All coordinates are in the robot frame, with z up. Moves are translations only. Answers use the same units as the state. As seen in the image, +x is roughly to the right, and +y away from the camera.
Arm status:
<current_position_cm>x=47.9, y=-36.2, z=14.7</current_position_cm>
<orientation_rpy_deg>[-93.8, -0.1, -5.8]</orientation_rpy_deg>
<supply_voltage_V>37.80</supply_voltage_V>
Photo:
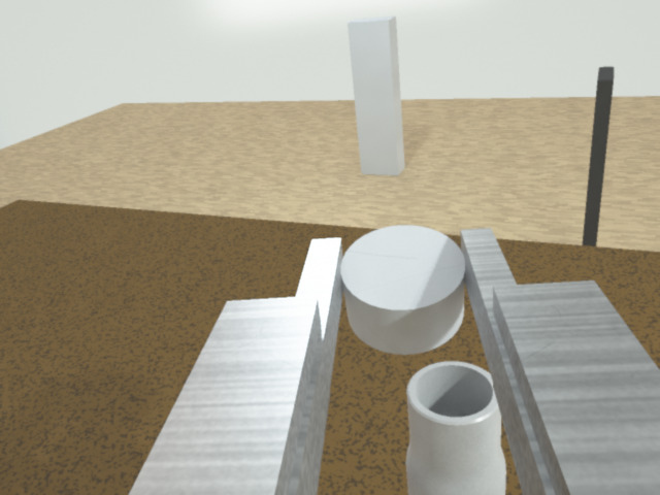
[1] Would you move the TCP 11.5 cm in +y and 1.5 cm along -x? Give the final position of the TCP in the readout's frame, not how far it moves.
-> x=46.4, y=-24.7, z=14.7
